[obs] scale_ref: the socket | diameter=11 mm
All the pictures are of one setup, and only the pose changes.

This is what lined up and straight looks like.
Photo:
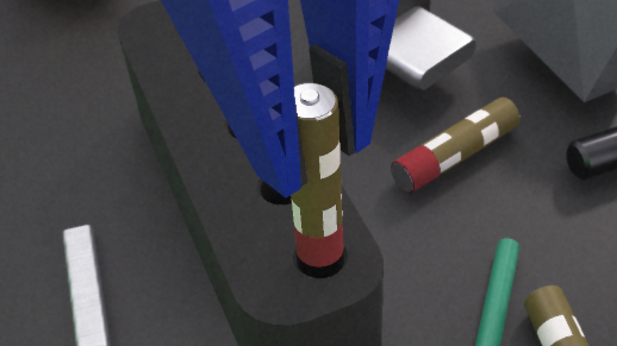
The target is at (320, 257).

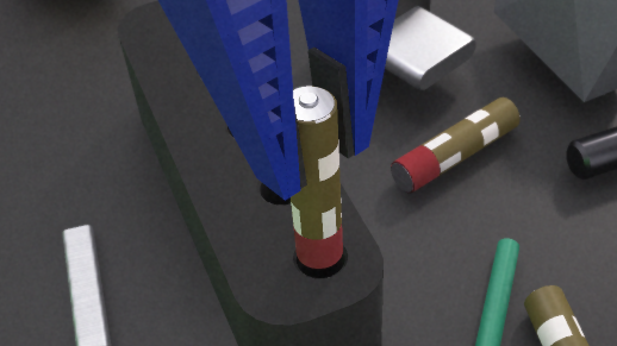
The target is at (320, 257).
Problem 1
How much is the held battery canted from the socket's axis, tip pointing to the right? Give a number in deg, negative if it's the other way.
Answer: 0
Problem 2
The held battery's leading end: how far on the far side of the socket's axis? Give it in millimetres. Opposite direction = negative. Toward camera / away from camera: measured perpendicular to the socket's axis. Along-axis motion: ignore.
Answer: 0
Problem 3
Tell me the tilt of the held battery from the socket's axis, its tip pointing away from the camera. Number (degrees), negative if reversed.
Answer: 0
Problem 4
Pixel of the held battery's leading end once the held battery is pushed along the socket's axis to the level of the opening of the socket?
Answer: (320, 256)
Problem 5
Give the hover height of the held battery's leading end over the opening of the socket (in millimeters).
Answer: 2 mm

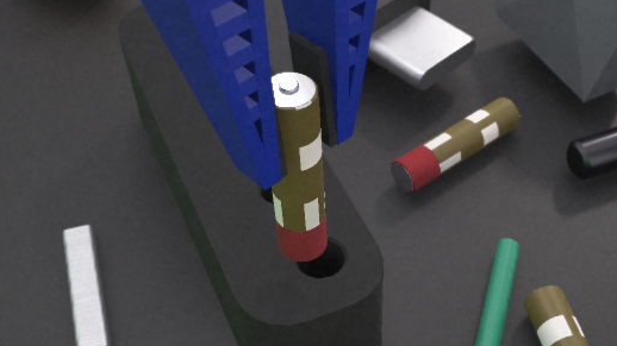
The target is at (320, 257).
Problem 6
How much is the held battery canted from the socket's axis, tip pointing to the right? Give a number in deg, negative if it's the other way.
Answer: 0
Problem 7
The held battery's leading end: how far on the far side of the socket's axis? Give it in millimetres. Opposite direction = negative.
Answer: -1
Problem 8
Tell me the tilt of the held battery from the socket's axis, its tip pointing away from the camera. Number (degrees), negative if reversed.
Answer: 0
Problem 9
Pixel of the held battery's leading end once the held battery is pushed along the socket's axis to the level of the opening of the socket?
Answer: (304, 263)
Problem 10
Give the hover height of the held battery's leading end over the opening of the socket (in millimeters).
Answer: 7 mm

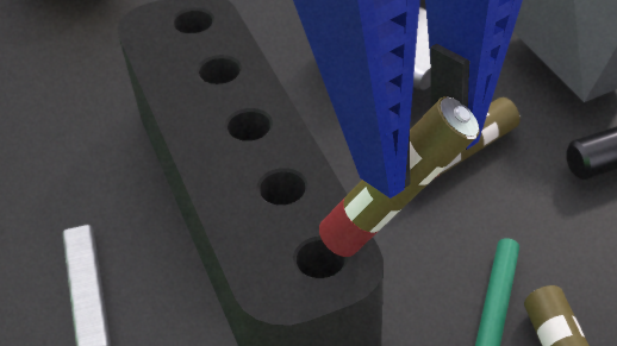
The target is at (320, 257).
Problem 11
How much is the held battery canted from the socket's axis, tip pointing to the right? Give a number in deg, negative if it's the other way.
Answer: -34
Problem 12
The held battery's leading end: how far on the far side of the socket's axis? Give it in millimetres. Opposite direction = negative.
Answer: 3
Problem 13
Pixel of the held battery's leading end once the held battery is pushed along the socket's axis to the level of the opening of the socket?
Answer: (338, 246)
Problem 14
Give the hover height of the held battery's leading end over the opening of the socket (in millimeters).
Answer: 3 mm

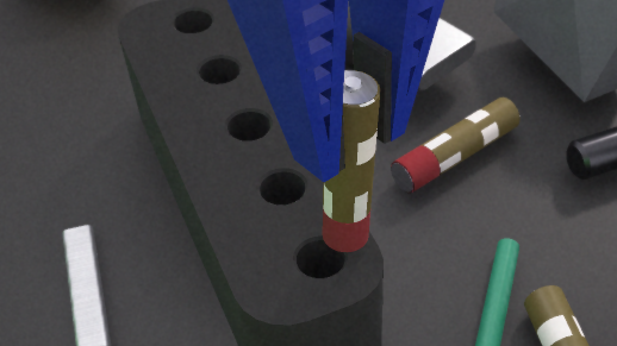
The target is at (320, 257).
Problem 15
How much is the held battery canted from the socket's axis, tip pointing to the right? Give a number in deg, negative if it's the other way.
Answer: -3
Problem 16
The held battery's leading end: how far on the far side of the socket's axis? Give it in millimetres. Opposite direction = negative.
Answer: 4
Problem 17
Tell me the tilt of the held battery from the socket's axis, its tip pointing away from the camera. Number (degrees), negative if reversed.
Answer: 1
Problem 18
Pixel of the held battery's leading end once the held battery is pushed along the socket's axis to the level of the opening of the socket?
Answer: (345, 243)
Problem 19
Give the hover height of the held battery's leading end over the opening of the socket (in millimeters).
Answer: 3 mm

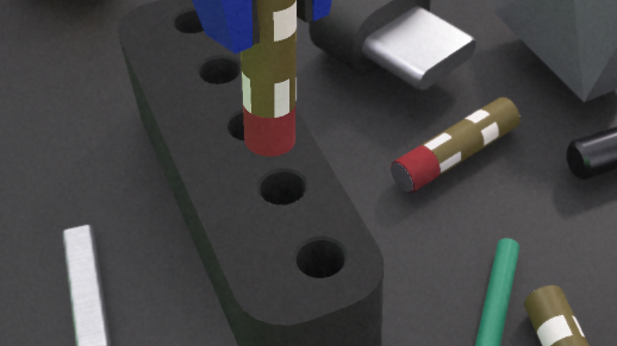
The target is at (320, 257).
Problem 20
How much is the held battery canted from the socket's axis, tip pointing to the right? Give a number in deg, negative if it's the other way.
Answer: -4
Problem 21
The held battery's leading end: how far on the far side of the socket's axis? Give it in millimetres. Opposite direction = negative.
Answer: 11
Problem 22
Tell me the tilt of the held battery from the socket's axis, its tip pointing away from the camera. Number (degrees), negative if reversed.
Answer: -3
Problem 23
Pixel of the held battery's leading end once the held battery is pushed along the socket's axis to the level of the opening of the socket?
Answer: (280, 224)
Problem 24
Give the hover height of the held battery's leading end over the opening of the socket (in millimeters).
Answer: 27 mm

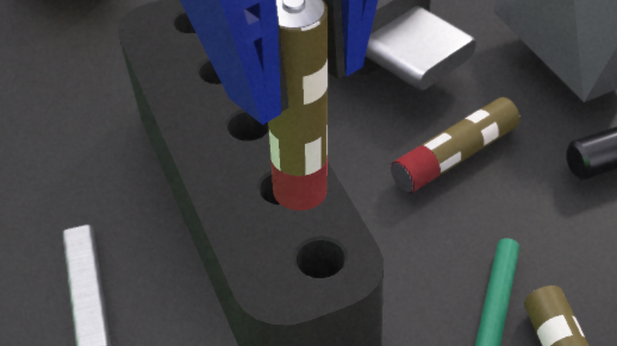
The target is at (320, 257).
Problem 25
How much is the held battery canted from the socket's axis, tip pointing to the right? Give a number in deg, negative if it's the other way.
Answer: -2
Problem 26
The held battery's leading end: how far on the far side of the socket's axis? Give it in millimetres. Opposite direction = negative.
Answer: -6
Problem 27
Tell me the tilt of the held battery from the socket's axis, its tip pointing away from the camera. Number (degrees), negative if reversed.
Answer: 3
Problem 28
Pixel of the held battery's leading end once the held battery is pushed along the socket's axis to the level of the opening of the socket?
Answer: (308, 280)
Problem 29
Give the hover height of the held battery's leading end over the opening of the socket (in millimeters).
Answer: 29 mm

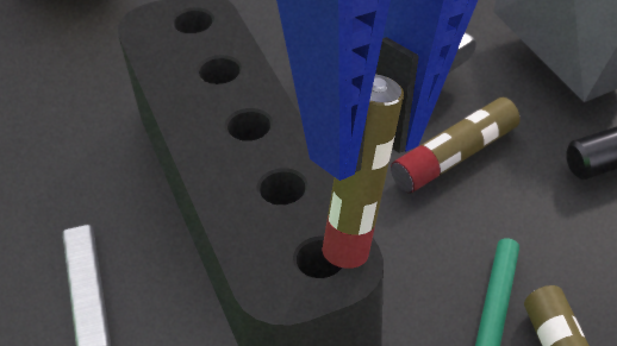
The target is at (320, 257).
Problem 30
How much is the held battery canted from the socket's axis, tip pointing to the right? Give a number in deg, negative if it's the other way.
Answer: -9
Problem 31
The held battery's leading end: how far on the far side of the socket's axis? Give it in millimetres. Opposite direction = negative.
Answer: -1
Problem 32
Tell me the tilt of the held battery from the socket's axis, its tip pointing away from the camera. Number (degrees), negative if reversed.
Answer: -7
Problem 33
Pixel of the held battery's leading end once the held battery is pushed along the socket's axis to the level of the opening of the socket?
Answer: (345, 259)
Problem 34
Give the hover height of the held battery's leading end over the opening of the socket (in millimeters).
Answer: 2 mm
